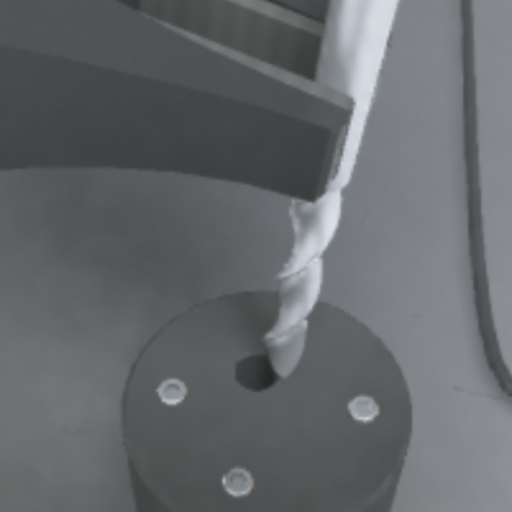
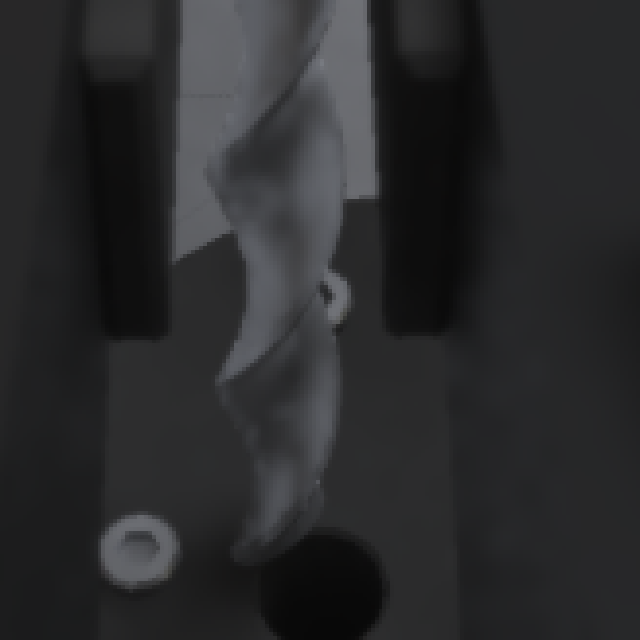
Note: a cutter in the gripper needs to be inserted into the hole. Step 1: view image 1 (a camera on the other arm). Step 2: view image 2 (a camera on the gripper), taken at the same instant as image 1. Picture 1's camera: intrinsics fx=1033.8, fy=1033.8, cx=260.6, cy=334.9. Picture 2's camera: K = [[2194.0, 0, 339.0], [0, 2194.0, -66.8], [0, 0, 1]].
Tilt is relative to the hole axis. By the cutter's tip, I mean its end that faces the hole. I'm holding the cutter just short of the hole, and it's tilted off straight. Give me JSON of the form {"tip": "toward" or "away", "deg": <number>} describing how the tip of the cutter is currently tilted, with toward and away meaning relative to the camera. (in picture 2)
{"tip": "toward", "deg": 5.8}
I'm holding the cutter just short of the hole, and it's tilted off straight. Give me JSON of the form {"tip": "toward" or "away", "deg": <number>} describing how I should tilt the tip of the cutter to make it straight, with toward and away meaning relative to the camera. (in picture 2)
{"tip": "away", "deg": 5.8}
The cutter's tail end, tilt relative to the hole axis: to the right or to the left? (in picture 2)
Right
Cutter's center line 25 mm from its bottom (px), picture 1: (300, 268)
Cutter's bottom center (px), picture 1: (279, 359)
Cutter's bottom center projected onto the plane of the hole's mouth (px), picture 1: (278, 367)
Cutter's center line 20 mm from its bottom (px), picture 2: (276, 288)
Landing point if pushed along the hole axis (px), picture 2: (280, 542)
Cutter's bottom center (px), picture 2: (278, 525)
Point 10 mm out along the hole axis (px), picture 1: (258, 333)
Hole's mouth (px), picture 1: (256, 371)
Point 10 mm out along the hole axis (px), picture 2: (314, 500)
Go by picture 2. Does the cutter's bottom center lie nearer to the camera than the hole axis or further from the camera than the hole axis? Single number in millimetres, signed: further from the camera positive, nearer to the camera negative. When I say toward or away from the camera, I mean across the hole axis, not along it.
2.9
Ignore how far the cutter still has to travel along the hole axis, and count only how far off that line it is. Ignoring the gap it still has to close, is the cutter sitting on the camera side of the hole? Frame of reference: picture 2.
No
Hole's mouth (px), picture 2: (320, 590)
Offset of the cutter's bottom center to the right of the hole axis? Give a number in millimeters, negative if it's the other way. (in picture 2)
-1.9
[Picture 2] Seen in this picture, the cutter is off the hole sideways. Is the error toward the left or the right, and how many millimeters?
Toward the left, 1.9 mm
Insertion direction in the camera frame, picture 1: [-0.02, 0.58, 0.82]
